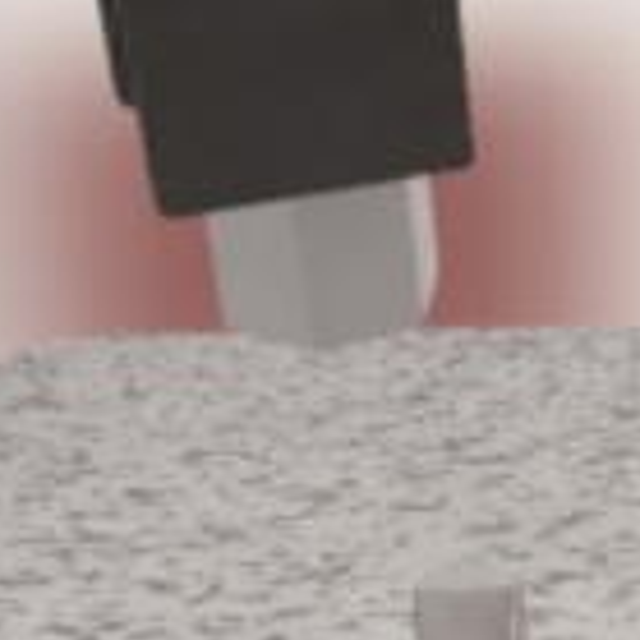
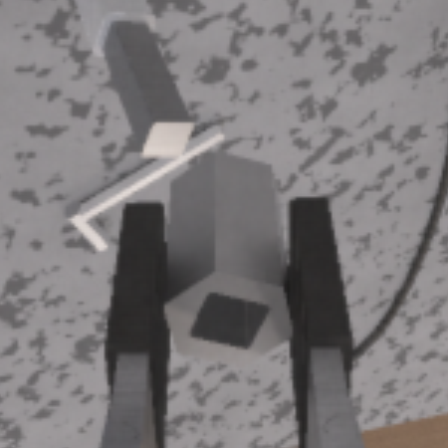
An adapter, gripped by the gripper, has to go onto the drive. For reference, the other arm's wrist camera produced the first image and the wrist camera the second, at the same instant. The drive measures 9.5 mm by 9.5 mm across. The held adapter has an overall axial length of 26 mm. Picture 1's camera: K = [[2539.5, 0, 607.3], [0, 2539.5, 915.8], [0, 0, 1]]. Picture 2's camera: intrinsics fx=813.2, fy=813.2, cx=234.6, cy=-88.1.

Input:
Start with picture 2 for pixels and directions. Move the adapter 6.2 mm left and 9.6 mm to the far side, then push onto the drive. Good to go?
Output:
Not yet. Swing the adapter's back end 17° right and 13° to the far side, pivoting on its leading end. Then make that move, and slide it straight on.
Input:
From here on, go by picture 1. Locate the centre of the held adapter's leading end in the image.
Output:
[333, 301]
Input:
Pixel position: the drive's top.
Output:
[469, 578]
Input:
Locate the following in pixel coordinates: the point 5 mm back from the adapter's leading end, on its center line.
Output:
[326, 249]
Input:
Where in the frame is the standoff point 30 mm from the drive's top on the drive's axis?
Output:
[455, 250]
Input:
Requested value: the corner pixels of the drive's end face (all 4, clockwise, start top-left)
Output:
[427, 569], [525, 568], [513, 587], [411, 588]
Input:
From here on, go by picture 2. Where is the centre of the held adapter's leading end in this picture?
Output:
[226, 194]
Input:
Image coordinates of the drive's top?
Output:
[167, 140]
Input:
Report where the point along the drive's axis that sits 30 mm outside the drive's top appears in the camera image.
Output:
[216, 258]
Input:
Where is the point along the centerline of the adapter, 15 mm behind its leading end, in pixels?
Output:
[228, 261]
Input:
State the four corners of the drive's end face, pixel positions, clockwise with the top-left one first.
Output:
[153, 122], [195, 123], [181, 156], [140, 157]
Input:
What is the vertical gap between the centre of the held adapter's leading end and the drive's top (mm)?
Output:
25.7 mm
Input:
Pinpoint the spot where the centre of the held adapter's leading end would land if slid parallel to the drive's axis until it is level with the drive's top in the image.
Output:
[182, 98]
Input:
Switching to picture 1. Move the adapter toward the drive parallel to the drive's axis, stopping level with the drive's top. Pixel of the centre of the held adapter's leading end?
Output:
[349, 580]
